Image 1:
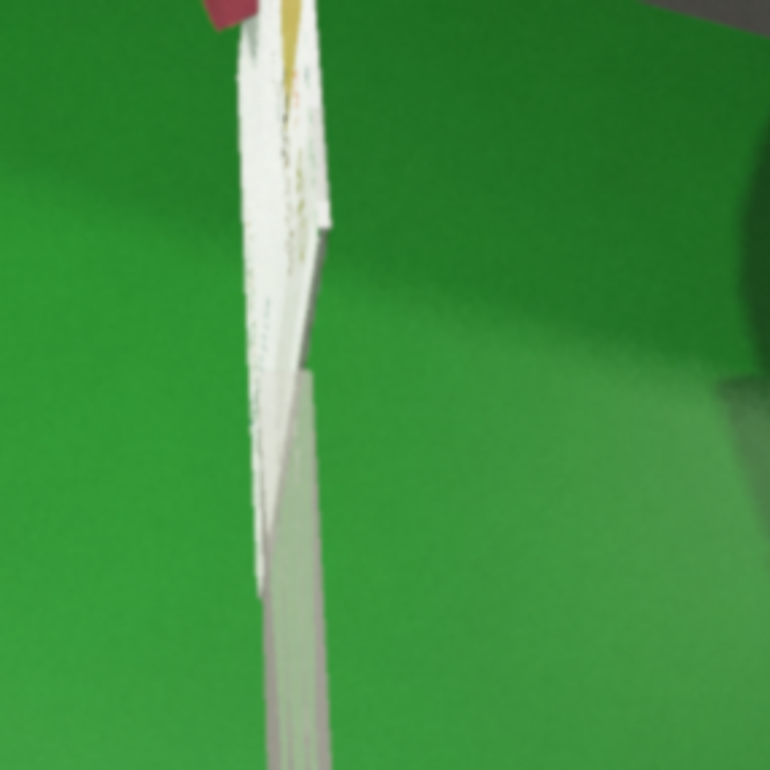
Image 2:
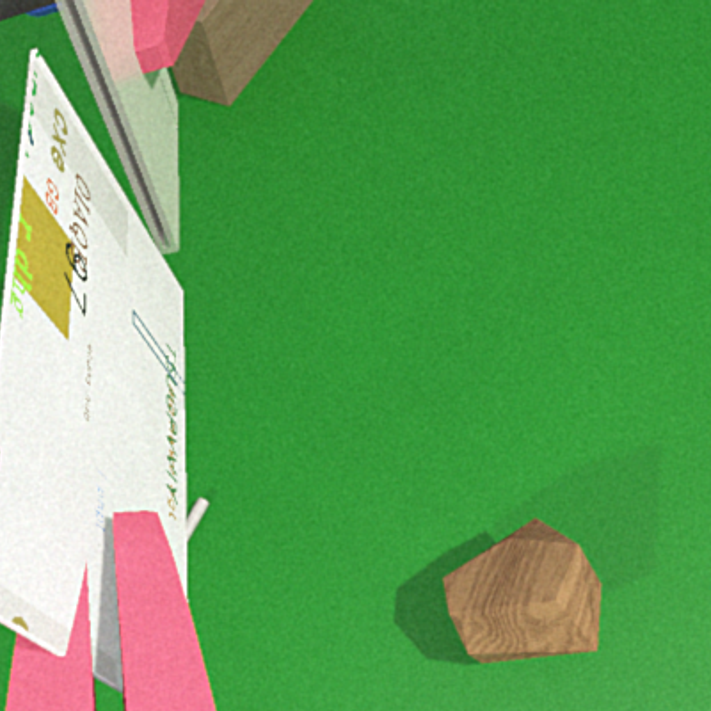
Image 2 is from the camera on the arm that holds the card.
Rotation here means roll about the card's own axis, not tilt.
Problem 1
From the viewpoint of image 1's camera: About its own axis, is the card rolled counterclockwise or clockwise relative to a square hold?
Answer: Clockwise

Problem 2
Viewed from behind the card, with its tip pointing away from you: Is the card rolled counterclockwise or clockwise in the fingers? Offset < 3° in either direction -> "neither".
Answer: Counterclockwise

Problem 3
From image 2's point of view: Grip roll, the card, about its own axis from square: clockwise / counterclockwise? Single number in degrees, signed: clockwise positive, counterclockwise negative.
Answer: -26
